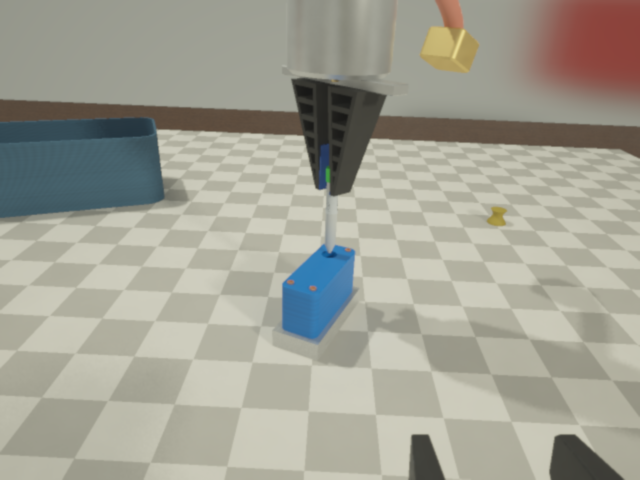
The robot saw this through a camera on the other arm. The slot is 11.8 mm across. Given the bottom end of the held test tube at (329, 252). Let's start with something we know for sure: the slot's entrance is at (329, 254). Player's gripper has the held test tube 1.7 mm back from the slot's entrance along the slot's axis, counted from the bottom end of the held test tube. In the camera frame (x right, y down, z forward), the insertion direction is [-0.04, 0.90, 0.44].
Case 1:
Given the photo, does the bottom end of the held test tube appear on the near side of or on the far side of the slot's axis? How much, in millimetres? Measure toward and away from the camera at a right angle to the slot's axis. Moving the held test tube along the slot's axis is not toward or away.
Far side, 0.1 mm
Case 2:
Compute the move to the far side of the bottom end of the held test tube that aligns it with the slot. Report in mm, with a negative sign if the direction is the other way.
-0.1
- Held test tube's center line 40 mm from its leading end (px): (331, 201)
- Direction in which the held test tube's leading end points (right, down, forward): [-0.03, 0.90, 0.44]
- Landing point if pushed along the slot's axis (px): (329, 254)
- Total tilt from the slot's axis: 0°
